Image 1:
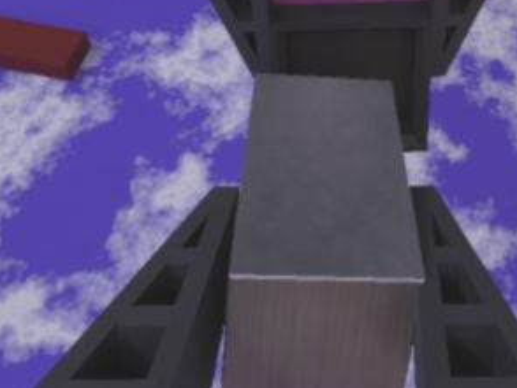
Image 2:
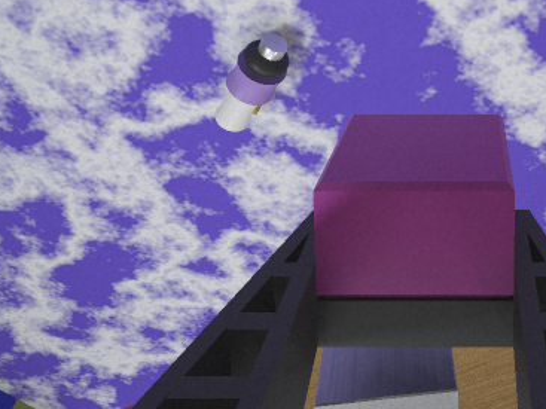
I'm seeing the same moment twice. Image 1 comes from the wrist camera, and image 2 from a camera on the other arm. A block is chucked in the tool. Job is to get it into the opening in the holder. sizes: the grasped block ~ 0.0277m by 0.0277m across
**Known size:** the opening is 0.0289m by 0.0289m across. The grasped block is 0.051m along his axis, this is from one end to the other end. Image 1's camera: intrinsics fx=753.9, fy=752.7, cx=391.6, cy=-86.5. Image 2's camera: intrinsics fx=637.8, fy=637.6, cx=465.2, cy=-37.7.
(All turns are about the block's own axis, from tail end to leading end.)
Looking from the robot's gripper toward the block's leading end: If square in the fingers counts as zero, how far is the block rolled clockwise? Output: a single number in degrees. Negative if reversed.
7
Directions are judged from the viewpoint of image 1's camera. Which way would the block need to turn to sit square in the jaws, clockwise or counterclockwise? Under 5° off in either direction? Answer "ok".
counterclockwise
